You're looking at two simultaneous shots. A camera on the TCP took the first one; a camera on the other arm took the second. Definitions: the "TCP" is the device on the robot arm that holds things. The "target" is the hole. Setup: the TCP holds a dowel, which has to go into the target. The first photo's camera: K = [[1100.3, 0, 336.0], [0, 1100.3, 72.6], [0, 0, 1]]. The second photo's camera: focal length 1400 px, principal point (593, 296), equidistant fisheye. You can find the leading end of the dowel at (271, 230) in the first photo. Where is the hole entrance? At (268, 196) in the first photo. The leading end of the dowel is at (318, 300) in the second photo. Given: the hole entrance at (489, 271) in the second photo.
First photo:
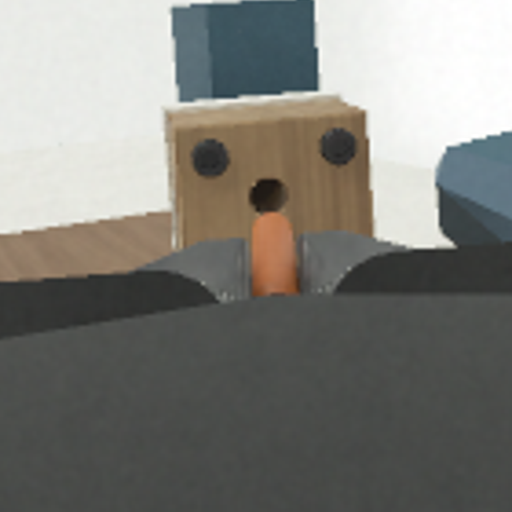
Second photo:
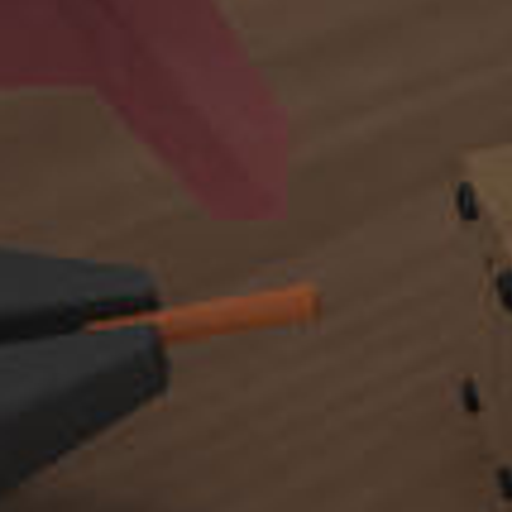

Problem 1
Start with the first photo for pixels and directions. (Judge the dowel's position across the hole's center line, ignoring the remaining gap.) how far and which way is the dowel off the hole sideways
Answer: 3 mm left
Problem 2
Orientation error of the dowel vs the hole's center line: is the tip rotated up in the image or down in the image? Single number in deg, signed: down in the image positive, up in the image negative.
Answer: -1.4
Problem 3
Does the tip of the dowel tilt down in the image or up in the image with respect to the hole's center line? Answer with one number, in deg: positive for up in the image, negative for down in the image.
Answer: 1.4
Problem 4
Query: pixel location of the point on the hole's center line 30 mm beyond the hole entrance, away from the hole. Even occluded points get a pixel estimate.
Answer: (294, 231)
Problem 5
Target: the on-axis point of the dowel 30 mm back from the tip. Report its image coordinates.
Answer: (275, 288)
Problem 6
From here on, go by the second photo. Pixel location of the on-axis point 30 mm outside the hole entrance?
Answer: (309, 315)
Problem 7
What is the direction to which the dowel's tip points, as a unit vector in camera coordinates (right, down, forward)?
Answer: [0.96, -0.17, 0.21]
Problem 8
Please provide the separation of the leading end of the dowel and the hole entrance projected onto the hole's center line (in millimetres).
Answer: 28 mm
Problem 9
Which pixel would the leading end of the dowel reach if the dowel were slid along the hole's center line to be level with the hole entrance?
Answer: (484, 259)
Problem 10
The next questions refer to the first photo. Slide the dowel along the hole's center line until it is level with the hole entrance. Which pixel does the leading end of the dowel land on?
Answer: (251, 199)
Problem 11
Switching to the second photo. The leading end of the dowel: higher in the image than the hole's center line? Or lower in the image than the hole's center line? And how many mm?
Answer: Higher, 2 mm
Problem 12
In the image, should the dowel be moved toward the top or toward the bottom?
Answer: Bottom
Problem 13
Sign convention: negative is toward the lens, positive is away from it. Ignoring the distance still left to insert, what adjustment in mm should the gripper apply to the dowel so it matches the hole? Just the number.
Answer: -2
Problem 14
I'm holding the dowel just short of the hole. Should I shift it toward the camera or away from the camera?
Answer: I should shift it toward the camera.
